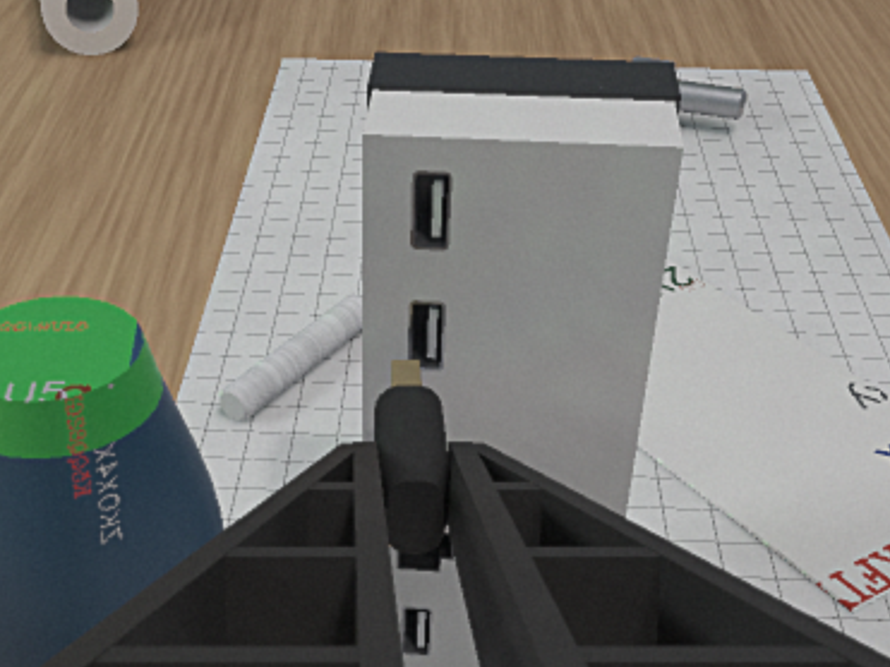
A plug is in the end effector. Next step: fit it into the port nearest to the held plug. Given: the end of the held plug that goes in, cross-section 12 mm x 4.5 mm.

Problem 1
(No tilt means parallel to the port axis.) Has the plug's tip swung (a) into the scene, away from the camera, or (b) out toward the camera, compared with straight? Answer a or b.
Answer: a
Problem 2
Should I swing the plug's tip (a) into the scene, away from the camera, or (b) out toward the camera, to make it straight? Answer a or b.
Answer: b
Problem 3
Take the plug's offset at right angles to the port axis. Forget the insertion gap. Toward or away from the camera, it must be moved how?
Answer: Toward the camera
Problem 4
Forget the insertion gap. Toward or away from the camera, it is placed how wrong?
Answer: Too far away from the camera
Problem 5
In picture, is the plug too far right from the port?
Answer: No
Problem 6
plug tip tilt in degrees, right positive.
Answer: -6
